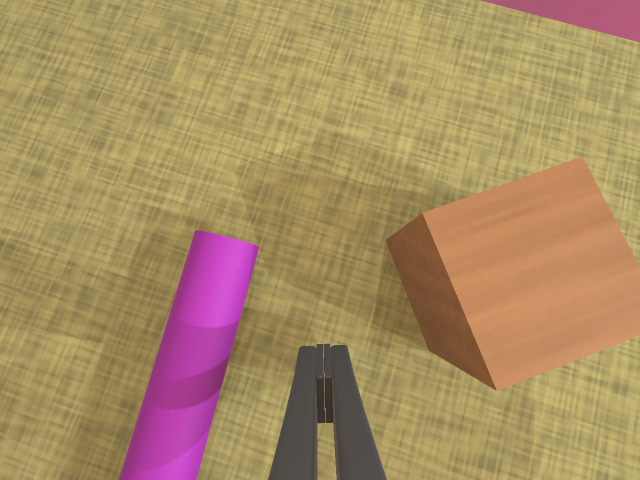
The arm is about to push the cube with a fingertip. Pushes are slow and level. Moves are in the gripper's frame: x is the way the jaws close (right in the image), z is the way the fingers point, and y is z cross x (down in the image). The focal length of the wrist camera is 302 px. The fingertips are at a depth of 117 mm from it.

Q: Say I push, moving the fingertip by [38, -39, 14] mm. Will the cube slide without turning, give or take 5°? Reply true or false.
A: false
